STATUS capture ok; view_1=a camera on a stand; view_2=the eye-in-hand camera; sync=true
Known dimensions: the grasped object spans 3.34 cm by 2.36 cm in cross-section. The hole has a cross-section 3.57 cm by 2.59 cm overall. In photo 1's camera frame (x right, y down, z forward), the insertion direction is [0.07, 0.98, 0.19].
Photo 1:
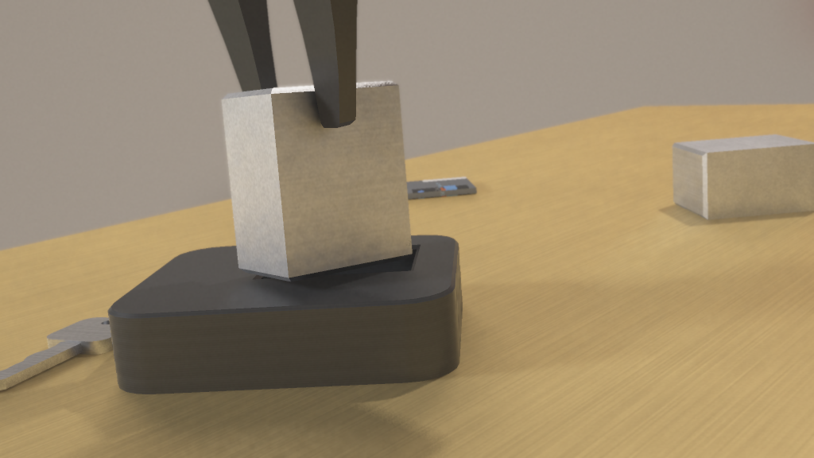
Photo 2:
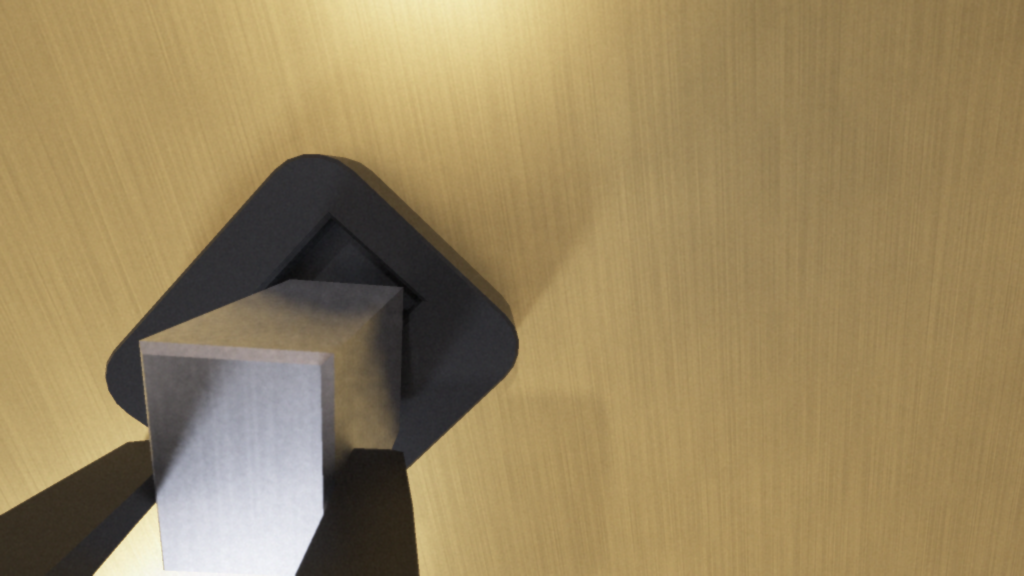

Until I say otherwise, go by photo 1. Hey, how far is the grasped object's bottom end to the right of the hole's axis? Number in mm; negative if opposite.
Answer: -4
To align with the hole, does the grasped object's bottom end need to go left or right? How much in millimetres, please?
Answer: right, 4 mm
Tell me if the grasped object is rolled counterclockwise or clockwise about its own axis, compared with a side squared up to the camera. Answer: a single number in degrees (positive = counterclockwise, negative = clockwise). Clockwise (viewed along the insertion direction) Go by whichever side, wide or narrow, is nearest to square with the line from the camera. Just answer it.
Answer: 31
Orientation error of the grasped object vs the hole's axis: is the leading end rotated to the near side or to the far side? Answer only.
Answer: near side
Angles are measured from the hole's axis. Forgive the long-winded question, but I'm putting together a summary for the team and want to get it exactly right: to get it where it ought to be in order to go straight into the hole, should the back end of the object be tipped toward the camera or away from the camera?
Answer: Toward
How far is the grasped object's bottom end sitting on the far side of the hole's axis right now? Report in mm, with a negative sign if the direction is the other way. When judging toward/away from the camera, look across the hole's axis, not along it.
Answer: -9
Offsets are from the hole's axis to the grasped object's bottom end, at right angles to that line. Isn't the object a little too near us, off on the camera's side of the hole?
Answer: Yes
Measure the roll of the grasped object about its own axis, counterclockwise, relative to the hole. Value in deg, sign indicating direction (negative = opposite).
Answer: 41
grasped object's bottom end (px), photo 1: [326, 265]
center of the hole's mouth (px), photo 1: [340, 261]
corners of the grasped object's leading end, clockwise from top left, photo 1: [246, 272], [355, 252], [405, 259], [291, 281]
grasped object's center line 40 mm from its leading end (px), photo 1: [310, 94]
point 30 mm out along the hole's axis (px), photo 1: [329, 139]
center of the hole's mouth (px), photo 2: [322, 318]
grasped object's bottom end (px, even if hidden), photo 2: [349, 355]
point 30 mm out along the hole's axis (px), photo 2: [254, 380]
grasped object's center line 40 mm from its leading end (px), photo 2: [246, 464]
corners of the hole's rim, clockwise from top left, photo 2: [329, 218], [422, 302], [315, 408], [220, 335]
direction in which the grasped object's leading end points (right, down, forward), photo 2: [-0.02, -0.21, 0.98]
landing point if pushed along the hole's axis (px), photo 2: [350, 353]
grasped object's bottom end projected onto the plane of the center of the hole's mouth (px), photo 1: [326, 271]
